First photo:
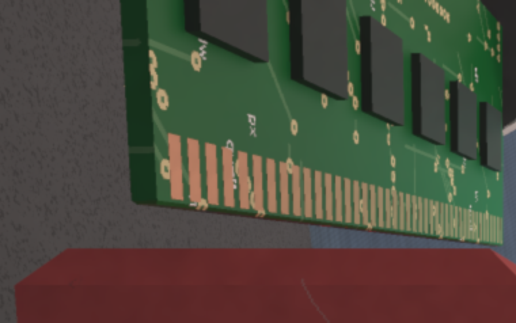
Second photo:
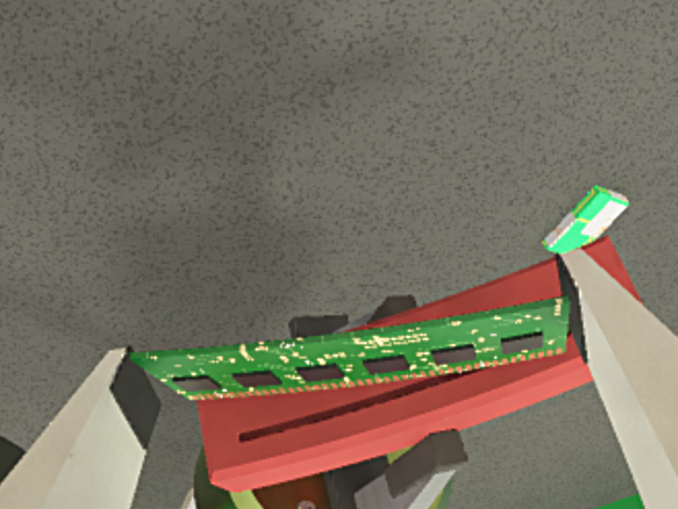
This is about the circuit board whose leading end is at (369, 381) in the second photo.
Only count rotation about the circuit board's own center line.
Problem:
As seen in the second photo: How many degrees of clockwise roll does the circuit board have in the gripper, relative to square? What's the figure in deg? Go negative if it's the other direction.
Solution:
4.9
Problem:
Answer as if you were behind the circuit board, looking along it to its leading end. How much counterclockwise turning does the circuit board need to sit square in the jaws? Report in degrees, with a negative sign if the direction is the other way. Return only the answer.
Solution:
4.9
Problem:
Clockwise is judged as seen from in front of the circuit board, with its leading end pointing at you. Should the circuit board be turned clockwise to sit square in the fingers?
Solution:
Yes
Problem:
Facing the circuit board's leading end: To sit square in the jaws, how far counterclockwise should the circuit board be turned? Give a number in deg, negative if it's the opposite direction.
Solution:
-4.9
